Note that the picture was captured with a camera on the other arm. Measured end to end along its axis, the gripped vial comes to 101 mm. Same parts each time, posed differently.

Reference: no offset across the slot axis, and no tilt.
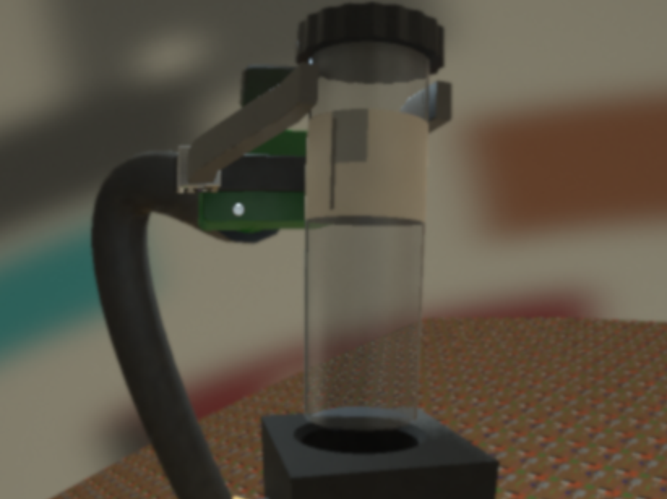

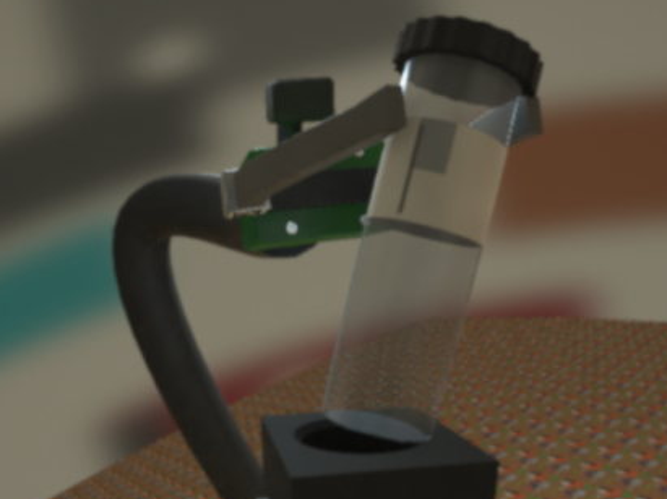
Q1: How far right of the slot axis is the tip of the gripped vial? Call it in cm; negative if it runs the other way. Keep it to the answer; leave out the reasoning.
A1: 0.41

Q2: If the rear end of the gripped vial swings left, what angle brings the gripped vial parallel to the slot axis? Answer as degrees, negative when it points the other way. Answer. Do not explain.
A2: 12
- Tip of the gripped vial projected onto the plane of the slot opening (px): (376,435)
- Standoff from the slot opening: 0.28 cm
